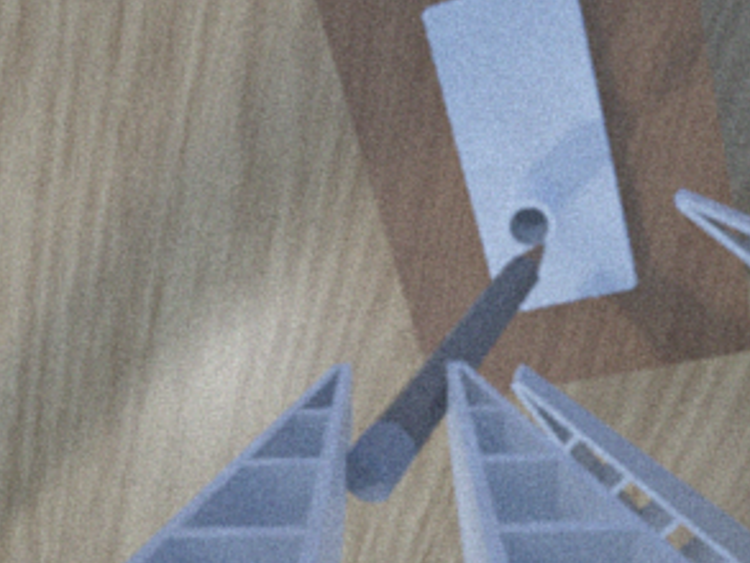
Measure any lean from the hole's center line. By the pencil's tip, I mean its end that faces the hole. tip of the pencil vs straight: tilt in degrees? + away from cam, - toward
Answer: -5.1°
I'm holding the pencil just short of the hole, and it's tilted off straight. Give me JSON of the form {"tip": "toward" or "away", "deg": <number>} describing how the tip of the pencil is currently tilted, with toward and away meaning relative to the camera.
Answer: {"tip": "toward", "deg": 5.1}
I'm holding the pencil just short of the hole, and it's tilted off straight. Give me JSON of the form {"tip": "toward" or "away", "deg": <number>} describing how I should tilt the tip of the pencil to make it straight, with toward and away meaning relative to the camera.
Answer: {"tip": "away", "deg": 5.1}
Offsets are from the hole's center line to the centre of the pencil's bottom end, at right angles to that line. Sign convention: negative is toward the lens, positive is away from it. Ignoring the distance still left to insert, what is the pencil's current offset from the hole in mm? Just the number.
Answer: 1.5
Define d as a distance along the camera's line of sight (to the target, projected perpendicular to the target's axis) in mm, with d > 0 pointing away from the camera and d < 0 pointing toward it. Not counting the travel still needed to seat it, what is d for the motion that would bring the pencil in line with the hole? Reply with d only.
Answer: -1.5
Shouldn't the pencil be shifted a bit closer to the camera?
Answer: Yes
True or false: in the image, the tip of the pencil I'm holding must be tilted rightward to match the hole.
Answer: False
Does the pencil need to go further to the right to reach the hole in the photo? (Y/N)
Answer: N
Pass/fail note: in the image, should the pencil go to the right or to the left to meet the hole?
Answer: To the left
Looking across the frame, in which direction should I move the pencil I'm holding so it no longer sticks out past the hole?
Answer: To the left.
